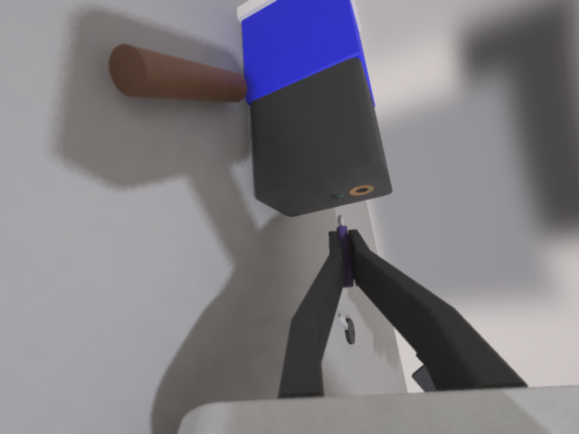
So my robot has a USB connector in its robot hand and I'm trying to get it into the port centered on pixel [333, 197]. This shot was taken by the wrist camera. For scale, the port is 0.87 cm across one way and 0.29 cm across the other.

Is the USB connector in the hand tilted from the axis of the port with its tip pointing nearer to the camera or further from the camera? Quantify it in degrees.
further, 2 degrees
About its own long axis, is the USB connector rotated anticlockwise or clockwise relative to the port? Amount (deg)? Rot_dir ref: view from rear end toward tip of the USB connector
Can't tell exactly from this view: probably between 35 degrees clockwise and 2 degrees clockwise. I'd look again from closer, or from another side.
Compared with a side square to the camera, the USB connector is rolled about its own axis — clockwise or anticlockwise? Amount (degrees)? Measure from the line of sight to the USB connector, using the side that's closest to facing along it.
Unclear from this view: probably between 11 degrees clockwise and 22 degrees anticlockwise. I'd look again from closer, or from another side.
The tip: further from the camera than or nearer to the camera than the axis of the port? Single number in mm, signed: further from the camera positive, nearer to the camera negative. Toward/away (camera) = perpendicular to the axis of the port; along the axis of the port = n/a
13.3
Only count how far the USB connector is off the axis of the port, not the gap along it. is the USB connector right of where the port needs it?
yes
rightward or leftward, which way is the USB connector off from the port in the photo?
rightward
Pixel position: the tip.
(339, 217)
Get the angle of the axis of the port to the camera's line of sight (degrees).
69 degrees
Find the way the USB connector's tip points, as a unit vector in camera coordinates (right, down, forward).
[-0.06, -0.94, 0.34]
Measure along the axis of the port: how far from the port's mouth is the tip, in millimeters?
7.8 mm
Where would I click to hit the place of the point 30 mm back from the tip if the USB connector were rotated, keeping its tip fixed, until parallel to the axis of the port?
(347, 268)
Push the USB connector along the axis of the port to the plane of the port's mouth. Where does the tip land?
(337, 204)
